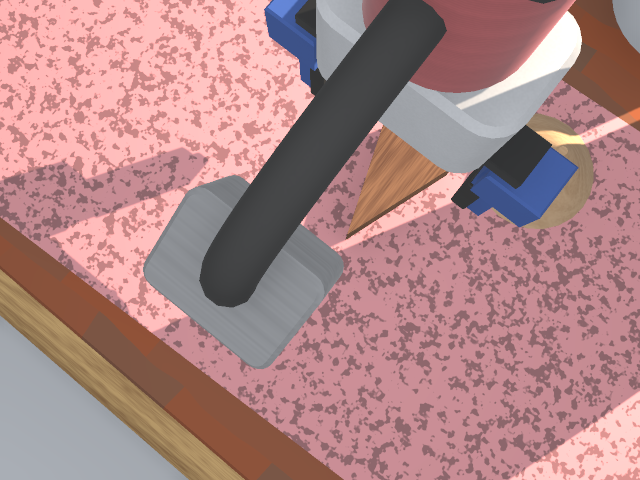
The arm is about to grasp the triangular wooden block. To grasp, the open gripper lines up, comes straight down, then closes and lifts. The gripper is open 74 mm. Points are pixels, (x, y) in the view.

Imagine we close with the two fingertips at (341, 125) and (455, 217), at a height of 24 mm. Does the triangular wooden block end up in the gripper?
No.
